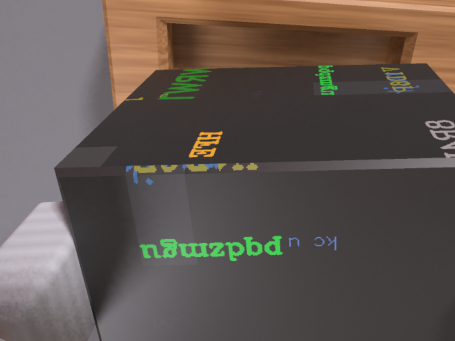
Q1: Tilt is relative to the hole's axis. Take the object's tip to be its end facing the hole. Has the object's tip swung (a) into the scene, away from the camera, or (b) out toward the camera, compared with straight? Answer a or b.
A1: a
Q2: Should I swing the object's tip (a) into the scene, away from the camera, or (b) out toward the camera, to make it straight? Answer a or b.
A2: b
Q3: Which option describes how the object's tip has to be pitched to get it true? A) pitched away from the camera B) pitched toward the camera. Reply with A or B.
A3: B
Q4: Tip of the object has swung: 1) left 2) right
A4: 2
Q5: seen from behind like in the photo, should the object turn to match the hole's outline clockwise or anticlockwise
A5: clockwise
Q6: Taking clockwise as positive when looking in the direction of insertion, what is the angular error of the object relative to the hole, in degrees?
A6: -7°
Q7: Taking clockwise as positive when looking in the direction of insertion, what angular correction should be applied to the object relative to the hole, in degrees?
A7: 7°
